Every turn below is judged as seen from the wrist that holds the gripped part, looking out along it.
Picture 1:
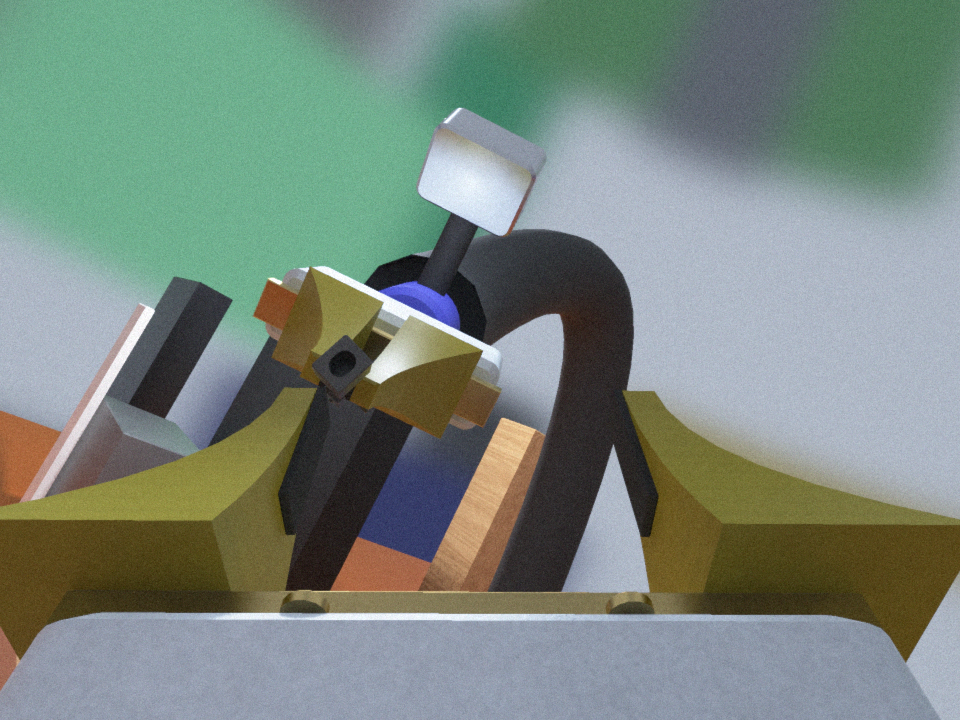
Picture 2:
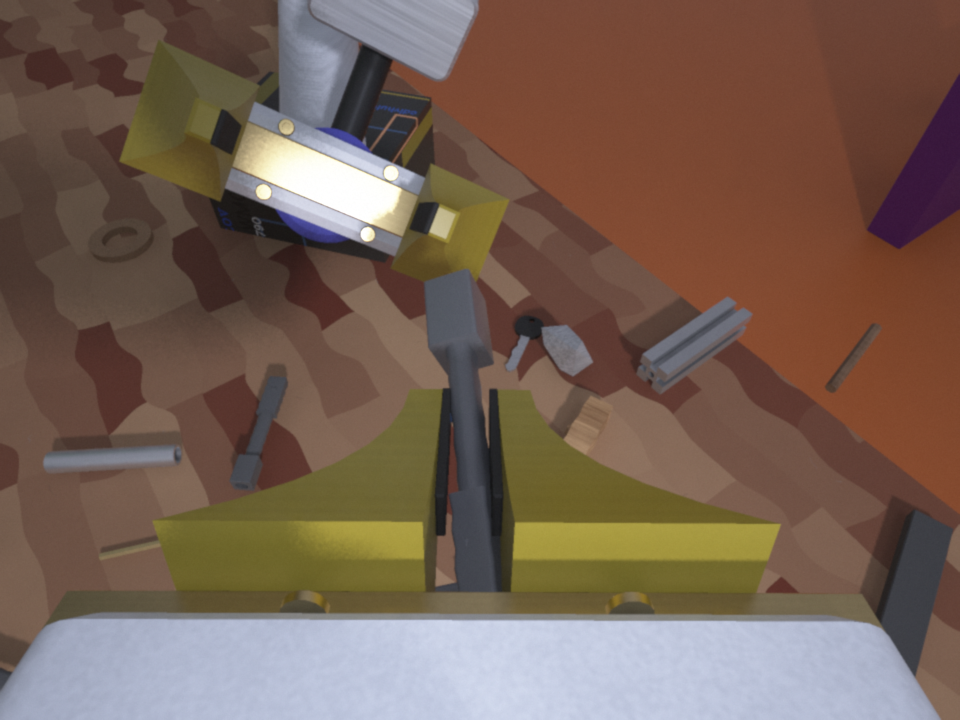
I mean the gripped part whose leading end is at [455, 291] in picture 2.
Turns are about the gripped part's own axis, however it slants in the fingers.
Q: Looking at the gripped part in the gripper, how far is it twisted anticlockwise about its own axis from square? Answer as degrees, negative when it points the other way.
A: +20
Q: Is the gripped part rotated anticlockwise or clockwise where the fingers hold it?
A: Anticlockwise
